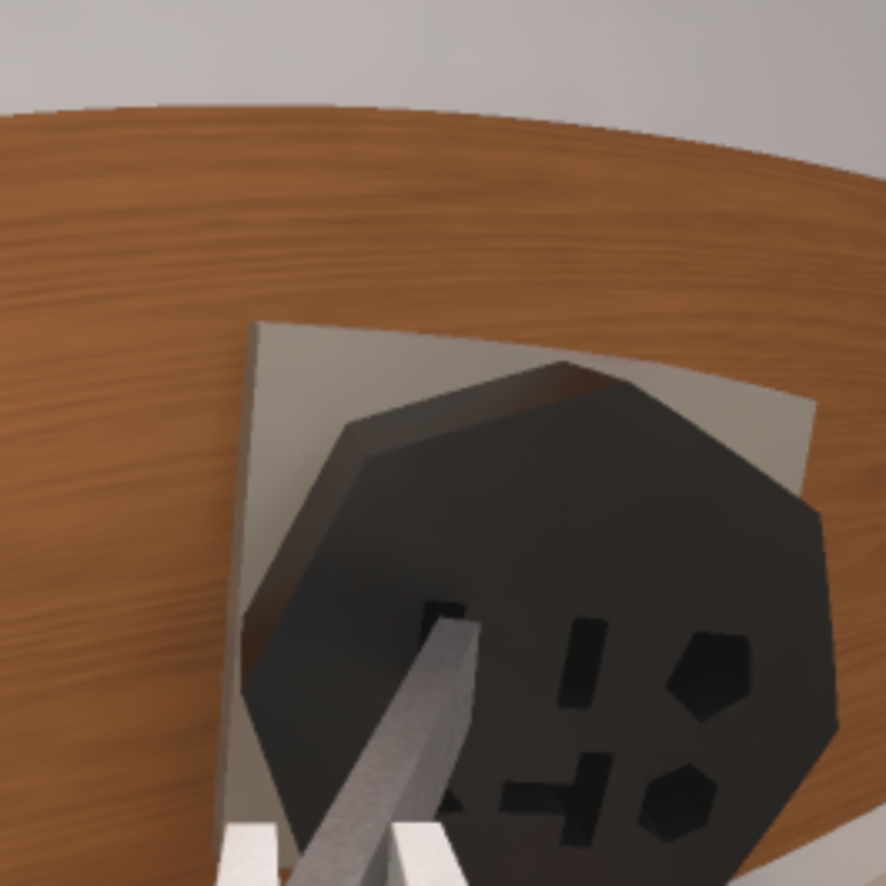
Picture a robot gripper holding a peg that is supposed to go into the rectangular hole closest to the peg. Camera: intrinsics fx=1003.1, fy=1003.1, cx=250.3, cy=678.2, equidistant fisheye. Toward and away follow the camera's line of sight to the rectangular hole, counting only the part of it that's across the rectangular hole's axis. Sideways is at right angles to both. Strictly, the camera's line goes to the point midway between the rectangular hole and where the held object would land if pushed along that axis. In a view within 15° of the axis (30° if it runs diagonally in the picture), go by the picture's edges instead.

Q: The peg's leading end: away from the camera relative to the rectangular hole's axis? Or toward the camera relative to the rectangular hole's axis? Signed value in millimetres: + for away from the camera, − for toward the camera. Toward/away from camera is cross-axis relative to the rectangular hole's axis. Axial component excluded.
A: +0.9
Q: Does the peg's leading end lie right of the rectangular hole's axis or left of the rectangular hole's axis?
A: Right
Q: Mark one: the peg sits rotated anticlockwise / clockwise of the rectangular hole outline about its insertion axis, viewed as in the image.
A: anticlockwise
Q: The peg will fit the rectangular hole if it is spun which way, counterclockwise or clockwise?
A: clockwise
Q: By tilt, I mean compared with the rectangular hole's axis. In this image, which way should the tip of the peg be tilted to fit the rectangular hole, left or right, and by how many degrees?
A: Left, 19 degrees
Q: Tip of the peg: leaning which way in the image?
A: Right
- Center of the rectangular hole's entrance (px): [438, 653]
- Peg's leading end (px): [455, 671]
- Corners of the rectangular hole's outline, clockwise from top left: [424, 599], [466, 603], [450, 704], [410, 702]
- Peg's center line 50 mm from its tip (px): [387, 818]
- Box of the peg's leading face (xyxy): [431, 617, 479, 723]
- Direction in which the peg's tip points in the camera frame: [0.35, -0.39, 0.85]
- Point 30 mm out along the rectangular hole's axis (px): [471, 725]
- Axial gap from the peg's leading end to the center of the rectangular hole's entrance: 8.1 mm
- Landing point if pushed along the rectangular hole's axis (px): [447, 654]
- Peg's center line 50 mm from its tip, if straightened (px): [526, 820]
